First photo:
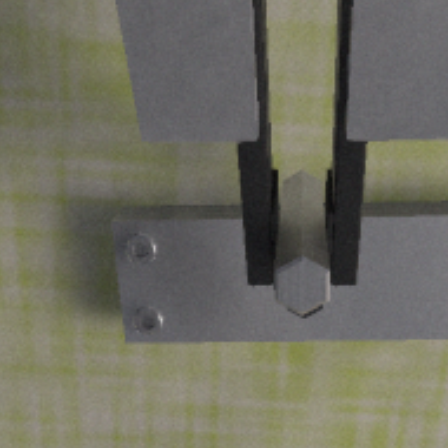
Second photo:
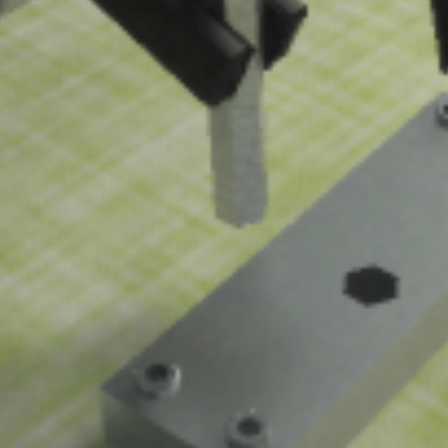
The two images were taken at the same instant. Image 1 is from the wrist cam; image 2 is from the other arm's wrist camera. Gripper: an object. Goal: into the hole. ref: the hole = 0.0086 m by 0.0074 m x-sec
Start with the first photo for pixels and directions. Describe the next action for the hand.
Move the object 22.9 mm away from the camera. Then guide it straight in.
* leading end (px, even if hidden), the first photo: (301, 190)
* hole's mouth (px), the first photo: (304, 299)
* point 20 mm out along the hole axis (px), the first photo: (304, 341)
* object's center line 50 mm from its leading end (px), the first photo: (302, 284)
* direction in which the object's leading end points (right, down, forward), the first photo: [0.03, -0.40, 0.92]
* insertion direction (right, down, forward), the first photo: [0.02, -0.40, 0.92]
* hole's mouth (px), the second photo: (371, 285)
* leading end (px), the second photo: (241, 212)
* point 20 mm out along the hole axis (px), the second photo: (375, 173)
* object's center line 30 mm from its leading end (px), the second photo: (233, 40)
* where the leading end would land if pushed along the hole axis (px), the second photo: (241, 222)
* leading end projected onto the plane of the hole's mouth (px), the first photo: (301, 188)
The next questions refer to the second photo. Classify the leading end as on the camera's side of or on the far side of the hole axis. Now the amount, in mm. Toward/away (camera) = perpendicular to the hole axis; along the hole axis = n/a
far side, 13.6 mm
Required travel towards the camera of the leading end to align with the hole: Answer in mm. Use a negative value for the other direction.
+13.6
